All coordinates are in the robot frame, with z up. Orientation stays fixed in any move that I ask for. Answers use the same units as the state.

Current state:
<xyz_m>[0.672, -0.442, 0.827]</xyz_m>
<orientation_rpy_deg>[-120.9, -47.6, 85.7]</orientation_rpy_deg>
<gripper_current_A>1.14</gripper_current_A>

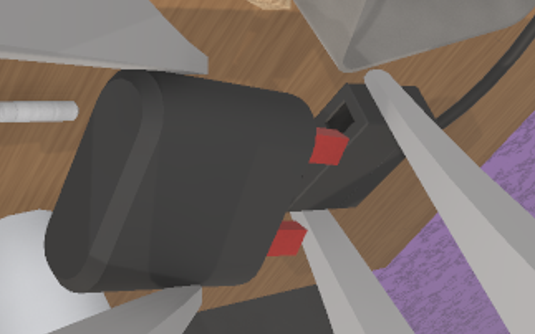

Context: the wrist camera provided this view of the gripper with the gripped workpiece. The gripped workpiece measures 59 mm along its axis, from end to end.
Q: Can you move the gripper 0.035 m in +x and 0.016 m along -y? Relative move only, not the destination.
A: [0.035, -0.016, 0.000]
